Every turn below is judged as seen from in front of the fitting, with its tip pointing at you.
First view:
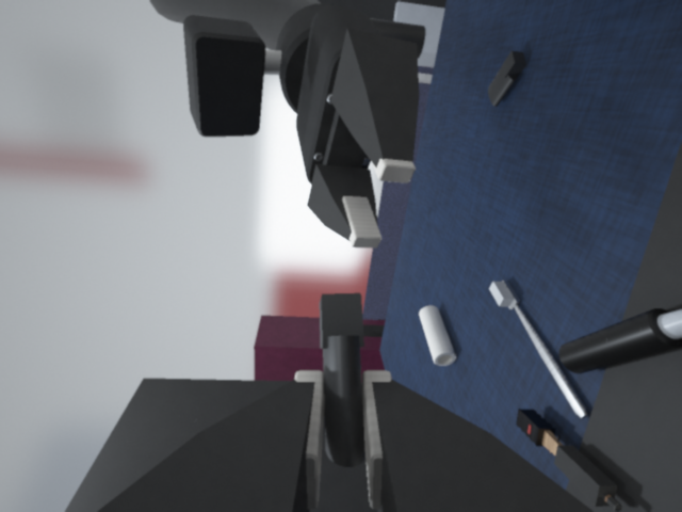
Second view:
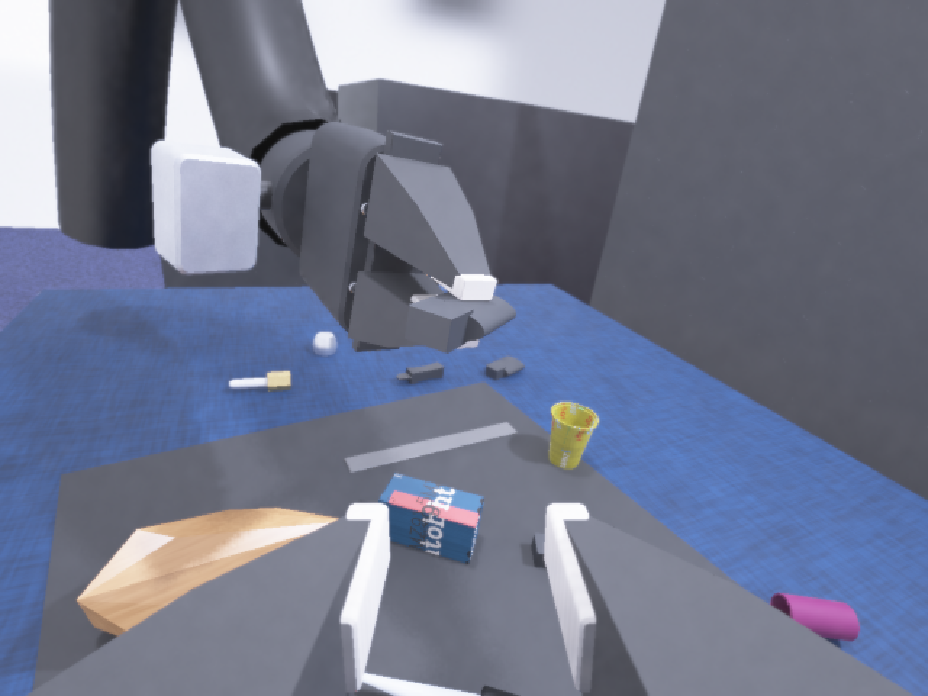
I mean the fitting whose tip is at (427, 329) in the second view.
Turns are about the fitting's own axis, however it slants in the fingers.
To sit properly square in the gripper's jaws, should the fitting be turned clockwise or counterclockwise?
Clockwise
